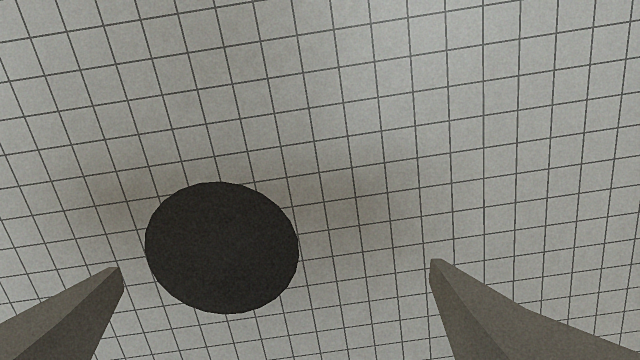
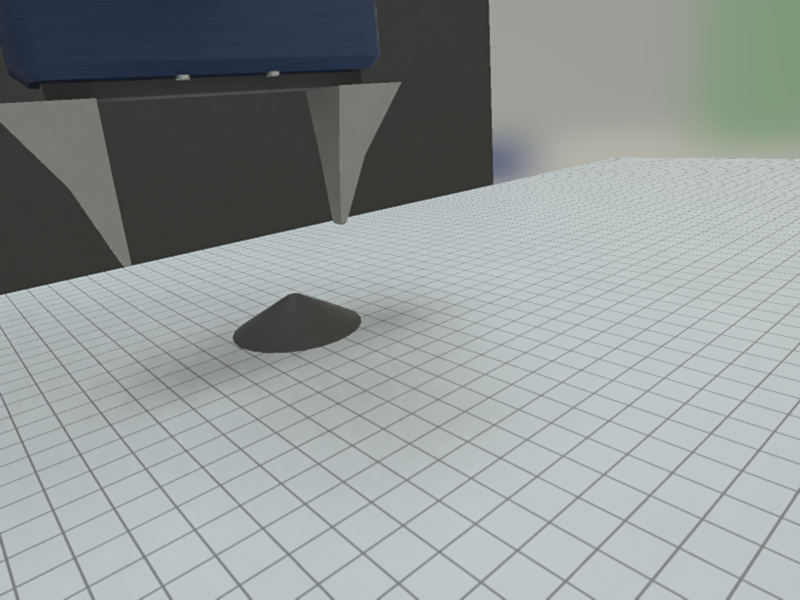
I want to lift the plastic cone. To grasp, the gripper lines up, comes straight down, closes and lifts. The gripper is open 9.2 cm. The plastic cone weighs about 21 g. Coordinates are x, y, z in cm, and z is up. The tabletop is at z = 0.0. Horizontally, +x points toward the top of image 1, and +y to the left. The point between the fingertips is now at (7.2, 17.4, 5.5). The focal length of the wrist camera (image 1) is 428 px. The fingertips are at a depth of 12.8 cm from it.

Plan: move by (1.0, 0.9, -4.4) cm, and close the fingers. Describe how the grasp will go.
The fingers miss it, and close on air.

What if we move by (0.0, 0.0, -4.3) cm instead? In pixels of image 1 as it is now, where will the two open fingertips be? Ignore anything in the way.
(166, 213) and (400, 207)

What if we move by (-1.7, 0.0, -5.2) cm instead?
(178, 239) and (393, 234)

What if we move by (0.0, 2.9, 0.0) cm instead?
(24, 279) and (335, 270)
